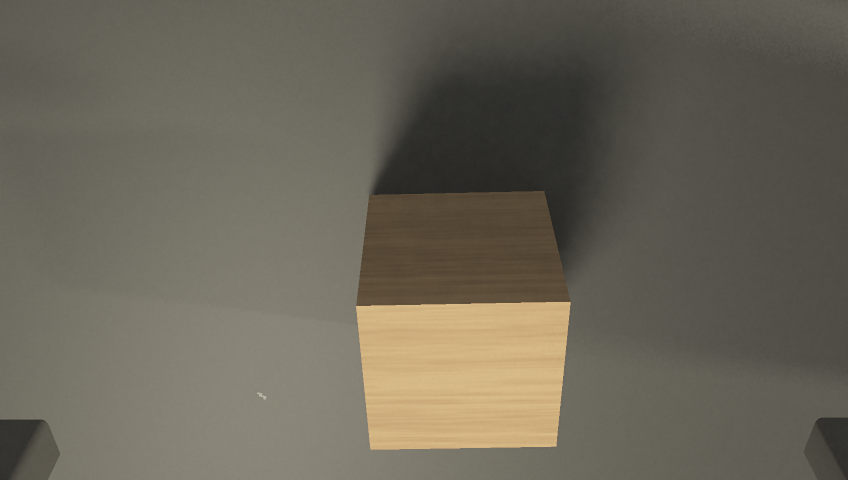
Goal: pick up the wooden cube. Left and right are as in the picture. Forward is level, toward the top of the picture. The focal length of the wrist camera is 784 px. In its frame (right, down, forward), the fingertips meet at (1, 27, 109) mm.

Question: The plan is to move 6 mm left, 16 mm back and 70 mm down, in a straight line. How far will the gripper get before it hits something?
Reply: About 63 mm

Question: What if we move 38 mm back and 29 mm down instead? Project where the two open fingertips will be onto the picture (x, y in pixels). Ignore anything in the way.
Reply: (163, 456) and (695, 455)

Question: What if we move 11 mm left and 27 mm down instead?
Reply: (55, 313) and (680, 310)
